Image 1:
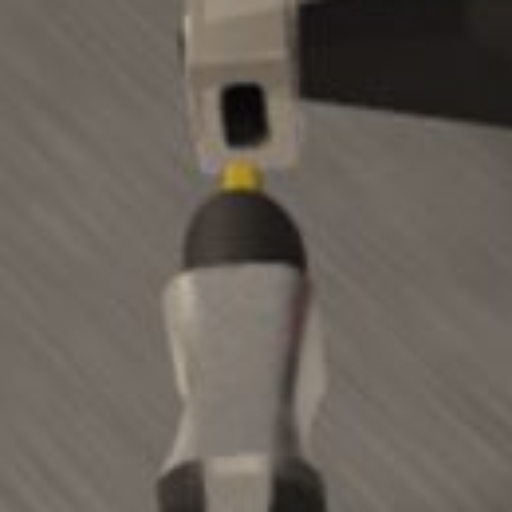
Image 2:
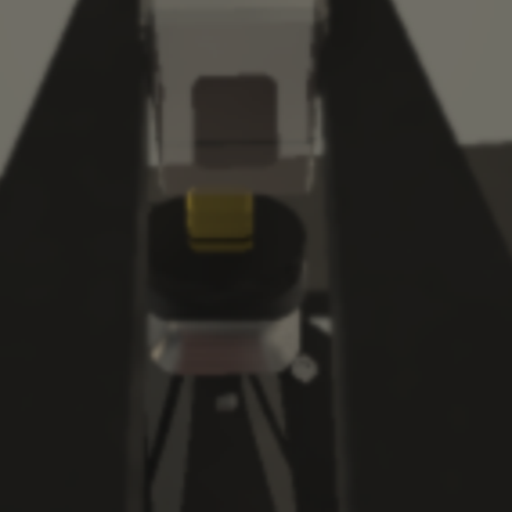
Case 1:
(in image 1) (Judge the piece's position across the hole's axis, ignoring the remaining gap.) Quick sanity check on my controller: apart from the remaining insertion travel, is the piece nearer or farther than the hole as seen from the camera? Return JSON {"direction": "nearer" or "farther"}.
{"direction": "nearer"}
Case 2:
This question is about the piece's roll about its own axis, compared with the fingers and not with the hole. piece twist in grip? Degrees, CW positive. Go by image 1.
-6°
